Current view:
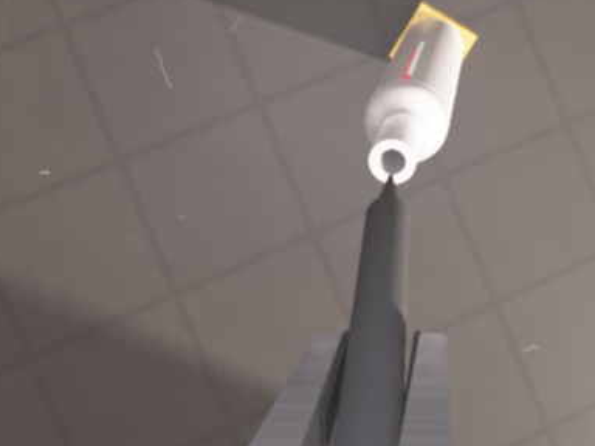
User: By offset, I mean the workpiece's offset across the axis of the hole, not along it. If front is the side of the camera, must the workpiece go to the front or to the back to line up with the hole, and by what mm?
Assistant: To the back, 1.5 mm.
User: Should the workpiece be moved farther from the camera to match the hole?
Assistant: Yes
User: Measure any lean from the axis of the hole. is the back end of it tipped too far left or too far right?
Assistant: right
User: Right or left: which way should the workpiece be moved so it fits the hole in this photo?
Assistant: left
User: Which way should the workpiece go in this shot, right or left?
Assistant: It should go left.
